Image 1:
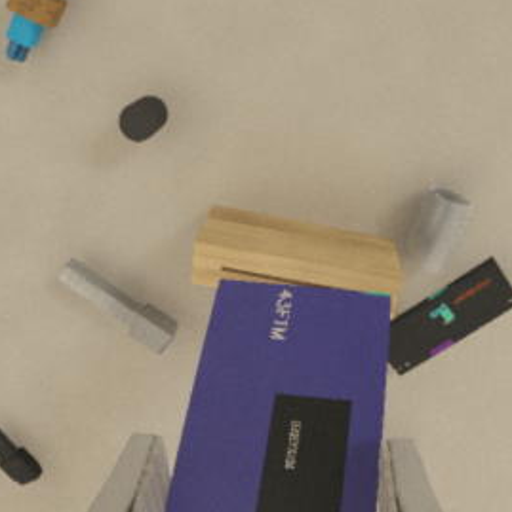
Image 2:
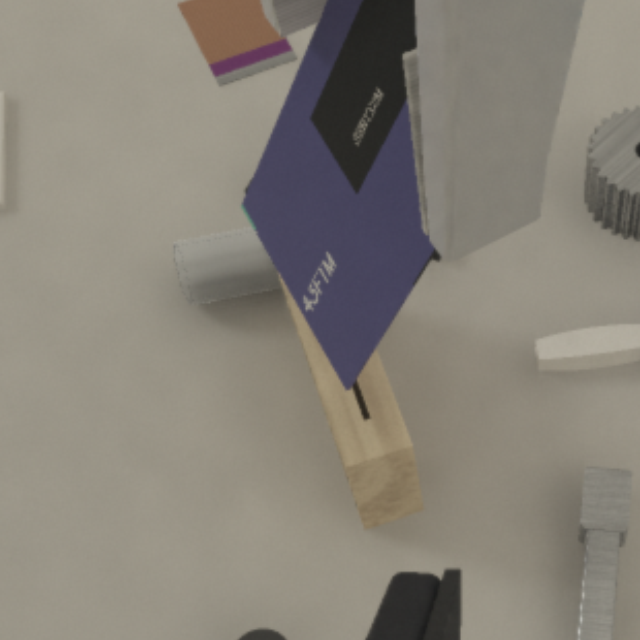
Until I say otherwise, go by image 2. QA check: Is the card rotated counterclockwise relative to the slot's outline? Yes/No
Yes
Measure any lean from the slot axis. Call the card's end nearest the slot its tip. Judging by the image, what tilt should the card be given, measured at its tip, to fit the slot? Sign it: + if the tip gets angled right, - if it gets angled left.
29°
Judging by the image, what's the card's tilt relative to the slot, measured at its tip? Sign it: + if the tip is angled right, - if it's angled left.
-29°
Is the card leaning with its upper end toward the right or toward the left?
Its upper end is leaning toward the right.
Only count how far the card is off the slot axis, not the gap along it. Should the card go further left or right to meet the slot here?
right
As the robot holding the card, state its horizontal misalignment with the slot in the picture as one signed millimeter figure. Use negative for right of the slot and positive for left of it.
+7 mm
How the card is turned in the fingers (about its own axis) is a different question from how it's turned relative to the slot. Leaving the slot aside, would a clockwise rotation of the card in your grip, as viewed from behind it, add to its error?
No
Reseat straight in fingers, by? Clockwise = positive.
+2°
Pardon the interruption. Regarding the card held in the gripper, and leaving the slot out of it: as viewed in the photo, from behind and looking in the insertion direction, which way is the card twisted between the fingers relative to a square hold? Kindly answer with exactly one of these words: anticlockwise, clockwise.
anticlockwise
